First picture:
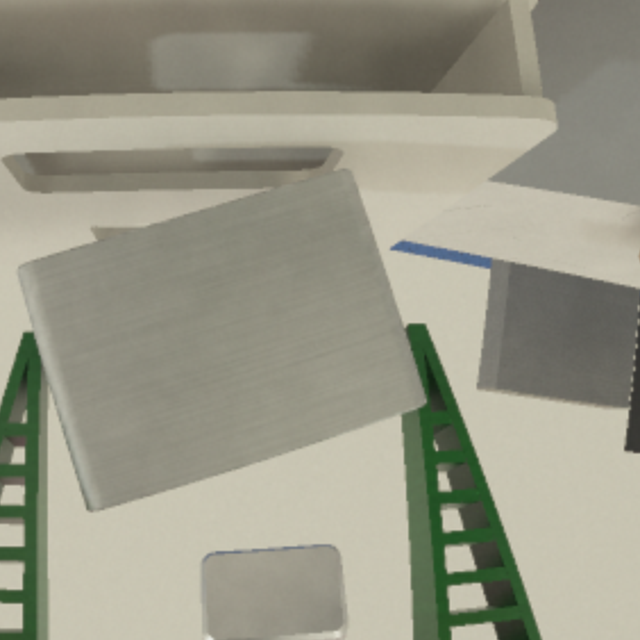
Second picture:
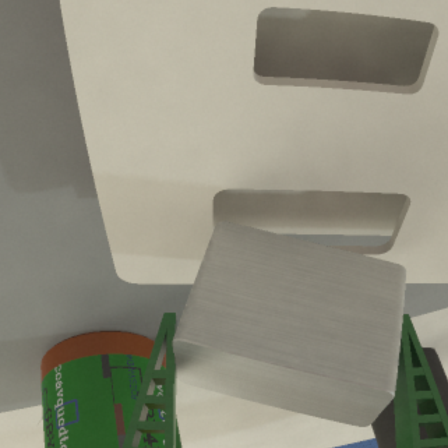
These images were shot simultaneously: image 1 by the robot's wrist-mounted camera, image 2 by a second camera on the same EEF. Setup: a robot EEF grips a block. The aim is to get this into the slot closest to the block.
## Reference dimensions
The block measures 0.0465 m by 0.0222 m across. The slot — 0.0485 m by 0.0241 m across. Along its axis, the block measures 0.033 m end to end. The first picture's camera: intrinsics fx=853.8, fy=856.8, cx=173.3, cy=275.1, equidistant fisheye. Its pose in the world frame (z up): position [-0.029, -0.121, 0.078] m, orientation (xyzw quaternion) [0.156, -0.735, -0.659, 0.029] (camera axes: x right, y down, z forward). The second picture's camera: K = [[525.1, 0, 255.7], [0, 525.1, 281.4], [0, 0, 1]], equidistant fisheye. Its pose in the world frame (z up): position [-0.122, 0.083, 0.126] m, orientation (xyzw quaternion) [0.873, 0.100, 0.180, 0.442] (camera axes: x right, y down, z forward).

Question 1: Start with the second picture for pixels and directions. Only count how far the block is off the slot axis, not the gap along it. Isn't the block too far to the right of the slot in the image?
No
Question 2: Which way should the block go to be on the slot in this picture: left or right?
right
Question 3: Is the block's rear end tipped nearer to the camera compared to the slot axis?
Yes
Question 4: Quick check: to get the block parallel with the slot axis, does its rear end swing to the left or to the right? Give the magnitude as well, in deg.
Right, 15.5°
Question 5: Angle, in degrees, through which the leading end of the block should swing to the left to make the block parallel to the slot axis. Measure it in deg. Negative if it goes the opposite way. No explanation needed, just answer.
15.5
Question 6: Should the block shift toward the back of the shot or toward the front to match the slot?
Toward the front
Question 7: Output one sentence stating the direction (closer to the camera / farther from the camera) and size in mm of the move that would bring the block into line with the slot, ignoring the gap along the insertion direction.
Move it 5.1 mm closer to the camera.
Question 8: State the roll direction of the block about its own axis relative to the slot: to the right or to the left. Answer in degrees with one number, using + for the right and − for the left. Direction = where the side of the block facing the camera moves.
1.5
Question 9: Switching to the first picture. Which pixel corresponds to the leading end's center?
[184, 230]
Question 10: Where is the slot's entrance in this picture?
[173, 171]
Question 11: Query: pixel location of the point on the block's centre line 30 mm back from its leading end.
[248, 435]
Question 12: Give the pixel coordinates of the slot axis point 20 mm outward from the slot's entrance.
[175, 305]
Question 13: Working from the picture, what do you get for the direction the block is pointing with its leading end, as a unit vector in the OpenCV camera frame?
[-0.29, -0.95, 0.13]
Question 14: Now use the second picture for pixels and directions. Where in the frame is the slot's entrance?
[310, 224]
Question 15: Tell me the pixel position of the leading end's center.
[305, 269]
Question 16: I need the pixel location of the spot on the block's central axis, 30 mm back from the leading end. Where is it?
[280, 377]
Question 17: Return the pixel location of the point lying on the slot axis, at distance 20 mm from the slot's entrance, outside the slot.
[319, 290]
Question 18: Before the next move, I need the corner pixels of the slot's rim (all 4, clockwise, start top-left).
[213, 189], [414, 194], [389, 254], [213, 253]
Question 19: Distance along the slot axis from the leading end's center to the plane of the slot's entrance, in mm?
10.0 mm
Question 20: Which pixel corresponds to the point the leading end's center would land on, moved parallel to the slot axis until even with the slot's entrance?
[301, 238]
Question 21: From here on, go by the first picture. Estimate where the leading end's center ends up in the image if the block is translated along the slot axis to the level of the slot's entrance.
[182, 161]
